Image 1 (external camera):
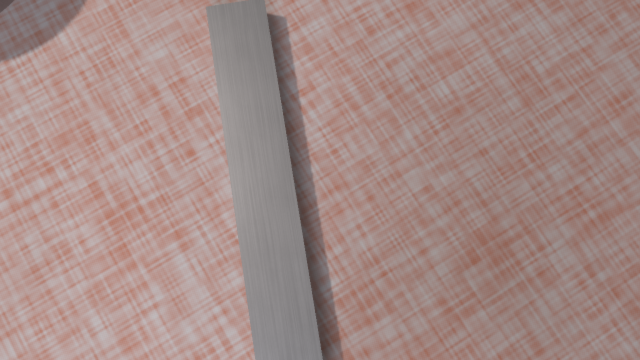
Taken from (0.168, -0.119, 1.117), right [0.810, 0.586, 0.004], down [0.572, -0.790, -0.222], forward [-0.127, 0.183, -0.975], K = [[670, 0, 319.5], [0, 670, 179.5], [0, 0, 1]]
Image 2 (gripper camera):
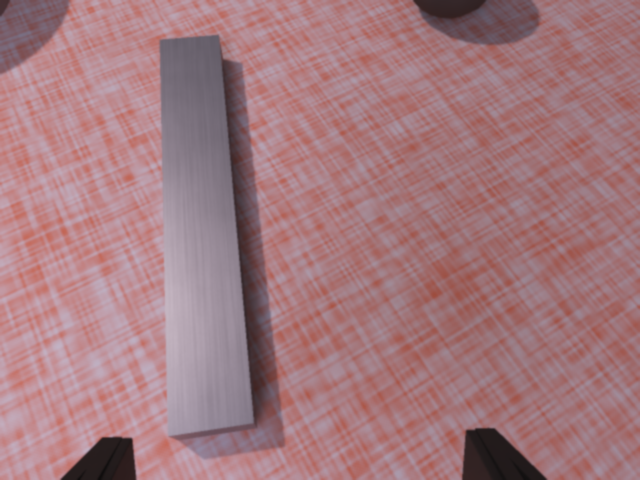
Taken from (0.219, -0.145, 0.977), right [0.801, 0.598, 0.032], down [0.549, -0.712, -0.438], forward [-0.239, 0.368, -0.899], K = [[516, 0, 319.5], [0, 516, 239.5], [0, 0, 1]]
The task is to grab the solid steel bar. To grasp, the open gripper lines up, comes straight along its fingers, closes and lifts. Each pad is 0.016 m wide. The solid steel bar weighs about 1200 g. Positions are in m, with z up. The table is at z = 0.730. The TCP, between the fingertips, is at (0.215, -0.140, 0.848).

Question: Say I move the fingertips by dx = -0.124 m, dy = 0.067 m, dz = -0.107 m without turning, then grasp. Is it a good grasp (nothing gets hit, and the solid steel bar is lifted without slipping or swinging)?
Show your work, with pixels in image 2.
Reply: Open fingertips: (119, 206) and (264, 205)
Their height above the table: 0.011 m
Way in: clear.
The fingers overlap it by 0.019 m from their tips.
Width at the pads: 0.037 m
Once gripped, the pads press on it about 5° from head-on.
Weight: about 1200 g
Center of mass: (201, 206)
The pads can hold that.
Answer: Yes.
